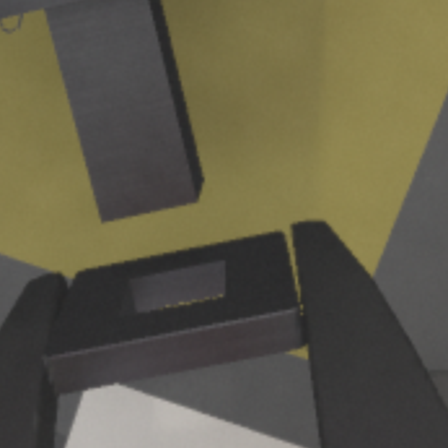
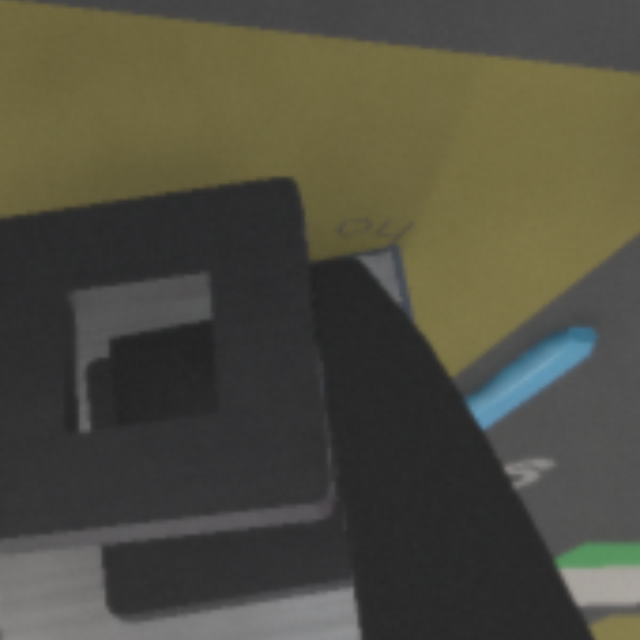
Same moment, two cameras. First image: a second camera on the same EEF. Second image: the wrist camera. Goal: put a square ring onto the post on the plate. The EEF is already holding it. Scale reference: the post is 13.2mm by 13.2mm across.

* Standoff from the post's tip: 11.8 mm
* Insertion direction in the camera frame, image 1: [-0.23, -0.94, -0.24]
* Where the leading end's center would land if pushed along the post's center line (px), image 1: (153, 205)
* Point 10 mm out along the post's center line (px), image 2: (153, 351)
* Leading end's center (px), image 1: (174, 287)
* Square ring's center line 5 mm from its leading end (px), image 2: (138, 352)
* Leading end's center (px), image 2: (149, 372)
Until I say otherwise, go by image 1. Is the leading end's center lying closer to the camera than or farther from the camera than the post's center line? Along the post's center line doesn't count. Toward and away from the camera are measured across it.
Closer
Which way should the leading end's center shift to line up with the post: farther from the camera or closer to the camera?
Farther
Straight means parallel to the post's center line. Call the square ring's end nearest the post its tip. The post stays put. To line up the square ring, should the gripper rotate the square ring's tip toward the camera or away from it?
Rotate the tip 2.5° away from the camera.
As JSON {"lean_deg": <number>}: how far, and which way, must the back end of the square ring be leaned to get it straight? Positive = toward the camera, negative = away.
{"lean_deg": 2.5}
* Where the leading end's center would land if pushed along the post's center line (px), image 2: (176, 410)
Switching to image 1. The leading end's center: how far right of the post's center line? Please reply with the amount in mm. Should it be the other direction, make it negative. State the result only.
-0.3
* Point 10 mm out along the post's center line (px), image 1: (172, 268)
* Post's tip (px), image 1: (155, 201)
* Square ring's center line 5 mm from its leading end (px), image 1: (182, 320)
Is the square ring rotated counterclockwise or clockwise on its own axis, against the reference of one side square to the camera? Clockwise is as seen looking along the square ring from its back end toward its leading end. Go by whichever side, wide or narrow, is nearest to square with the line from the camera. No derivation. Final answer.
Counterclockwise
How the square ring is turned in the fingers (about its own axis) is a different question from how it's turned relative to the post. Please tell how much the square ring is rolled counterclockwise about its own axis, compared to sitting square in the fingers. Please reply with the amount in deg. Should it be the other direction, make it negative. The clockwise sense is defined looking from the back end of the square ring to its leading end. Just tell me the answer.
-3.5
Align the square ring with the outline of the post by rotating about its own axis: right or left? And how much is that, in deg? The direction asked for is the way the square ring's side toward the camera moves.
2.8 degrees left
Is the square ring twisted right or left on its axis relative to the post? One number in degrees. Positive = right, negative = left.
2.8
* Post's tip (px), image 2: (174, 384)
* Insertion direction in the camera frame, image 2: [0.21, 0.40, 0.89]
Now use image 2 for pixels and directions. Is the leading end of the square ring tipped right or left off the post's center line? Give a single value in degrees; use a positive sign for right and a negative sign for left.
-1.1
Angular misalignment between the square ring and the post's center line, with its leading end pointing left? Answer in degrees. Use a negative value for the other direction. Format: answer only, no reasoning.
1.1
